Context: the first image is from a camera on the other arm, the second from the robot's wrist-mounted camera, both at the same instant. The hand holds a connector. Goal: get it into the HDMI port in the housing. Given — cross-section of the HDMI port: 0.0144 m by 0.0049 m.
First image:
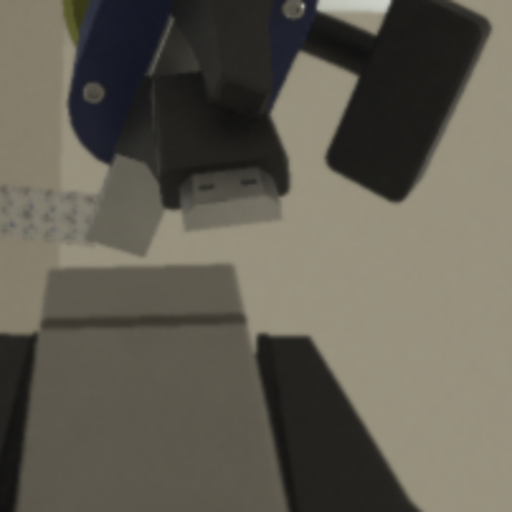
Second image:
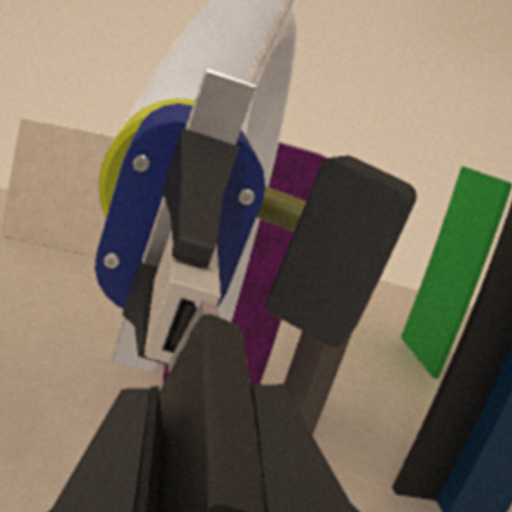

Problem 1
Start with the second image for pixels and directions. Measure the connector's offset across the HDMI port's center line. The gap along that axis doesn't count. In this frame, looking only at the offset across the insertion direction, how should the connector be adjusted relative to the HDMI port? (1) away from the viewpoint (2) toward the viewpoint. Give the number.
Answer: 1
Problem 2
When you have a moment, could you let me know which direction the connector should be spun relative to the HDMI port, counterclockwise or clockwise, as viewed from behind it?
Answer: Counterclockwise
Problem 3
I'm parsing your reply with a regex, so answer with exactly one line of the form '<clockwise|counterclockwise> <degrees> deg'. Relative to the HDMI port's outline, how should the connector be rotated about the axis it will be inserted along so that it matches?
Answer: counterclockwise 7 deg
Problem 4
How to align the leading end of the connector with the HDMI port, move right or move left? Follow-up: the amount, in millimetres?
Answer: 3 mm left
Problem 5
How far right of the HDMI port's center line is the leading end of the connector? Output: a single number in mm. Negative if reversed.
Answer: +3
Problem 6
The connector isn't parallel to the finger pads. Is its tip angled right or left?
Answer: Left
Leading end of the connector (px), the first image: (232, 213)
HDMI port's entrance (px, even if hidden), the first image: (142, 307)
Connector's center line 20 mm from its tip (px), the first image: (218, 152)
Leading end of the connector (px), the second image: (196, 334)
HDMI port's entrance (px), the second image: (181, 327)
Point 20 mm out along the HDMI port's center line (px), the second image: (179, 379)
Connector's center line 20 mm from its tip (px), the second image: (199, 404)
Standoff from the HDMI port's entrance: 24 mm
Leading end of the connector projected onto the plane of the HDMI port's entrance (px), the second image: (196, 276)
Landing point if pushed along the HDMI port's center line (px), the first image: (255, 309)
